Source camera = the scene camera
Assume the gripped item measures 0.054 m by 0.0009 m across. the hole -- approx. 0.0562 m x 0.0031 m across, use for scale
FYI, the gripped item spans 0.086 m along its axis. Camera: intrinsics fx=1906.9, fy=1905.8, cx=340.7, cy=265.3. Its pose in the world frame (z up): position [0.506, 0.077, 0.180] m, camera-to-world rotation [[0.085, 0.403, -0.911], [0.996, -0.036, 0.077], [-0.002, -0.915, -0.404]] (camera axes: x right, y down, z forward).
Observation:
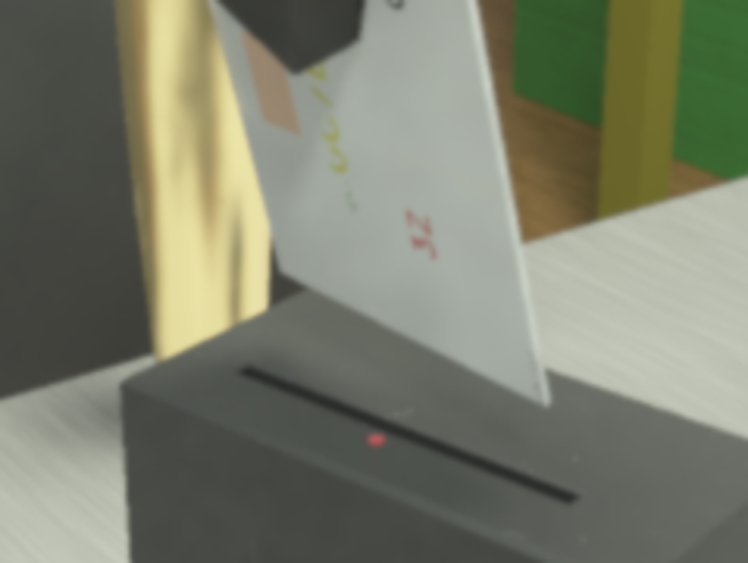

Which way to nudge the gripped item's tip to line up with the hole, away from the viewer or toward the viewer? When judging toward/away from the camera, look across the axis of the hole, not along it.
toward

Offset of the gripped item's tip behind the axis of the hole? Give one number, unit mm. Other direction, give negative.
2.4

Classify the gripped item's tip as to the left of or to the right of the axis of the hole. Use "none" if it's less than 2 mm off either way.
none

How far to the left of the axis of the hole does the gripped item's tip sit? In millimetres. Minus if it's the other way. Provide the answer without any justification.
-0.7

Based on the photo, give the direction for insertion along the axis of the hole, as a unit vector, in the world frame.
[0.00, 0.00, -1.00]

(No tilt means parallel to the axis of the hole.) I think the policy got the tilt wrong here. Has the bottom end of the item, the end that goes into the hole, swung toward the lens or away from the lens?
away

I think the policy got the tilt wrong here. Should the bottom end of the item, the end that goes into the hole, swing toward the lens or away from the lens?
toward

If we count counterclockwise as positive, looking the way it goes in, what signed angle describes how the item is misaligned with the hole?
-12°

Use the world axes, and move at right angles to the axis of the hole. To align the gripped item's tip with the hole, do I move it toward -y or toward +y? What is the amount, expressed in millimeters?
1.0 mm -y
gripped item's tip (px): [405, 333]
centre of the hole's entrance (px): [398, 428]
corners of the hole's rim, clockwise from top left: [235, 371], [250, 363], [582, 493], [568, 503]
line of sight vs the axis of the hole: 61 degrees
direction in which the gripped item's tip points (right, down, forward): [0.20, 0.83, 0.51]
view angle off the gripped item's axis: 57 degrees
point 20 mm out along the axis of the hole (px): [400, 292]
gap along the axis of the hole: 12.9 mm
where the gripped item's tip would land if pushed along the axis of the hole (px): [404, 420]
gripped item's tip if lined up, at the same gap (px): [399, 341]
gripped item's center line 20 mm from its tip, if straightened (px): [407, 192]
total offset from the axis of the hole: 2.5 mm
